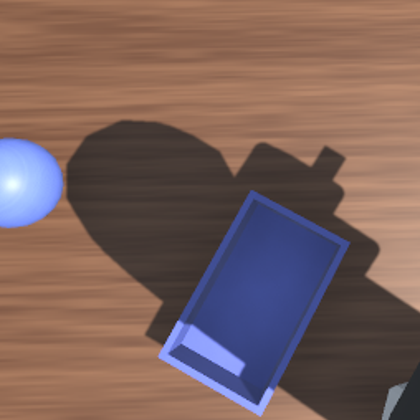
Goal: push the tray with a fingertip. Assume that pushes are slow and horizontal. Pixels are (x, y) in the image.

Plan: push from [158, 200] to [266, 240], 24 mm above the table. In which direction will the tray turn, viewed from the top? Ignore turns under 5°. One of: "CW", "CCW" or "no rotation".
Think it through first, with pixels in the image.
In the image, it goes mostly right.
The center of mass is at [259, 295].
The push's line passes above the center of mass.
Pushing right, above the center of mass, turns it clockwise.
Answer: CW
